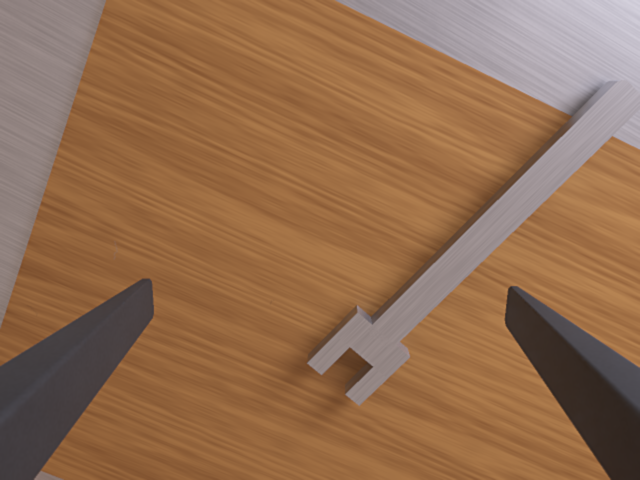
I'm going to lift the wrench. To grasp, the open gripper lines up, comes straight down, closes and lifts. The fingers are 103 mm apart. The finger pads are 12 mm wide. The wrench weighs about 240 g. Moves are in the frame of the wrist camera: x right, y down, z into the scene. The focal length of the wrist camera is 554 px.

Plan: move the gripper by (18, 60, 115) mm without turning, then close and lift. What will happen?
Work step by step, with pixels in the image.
Open fingertips: (259, 393) and (465, 398)
Their height above the table: 5 mm
Way in: clear.
The fingers overlap it by 4 mm from their tips.
Width at the pads: 13 mm
Once gripped, the pads press on it about 20° from head-on.
Weight: about 240 g
Center of mass: (456, 259), 83 mm horizontally from the middle of where it's gripped
That's more twist than the pads can resist.
Answer: It swings in the fingers, since they grip too far from its center of mass.

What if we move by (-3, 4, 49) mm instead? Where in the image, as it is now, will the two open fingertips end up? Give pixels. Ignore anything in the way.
(183, 292) and (454, 298)

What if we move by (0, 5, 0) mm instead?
(153, 315) and (506, 323)
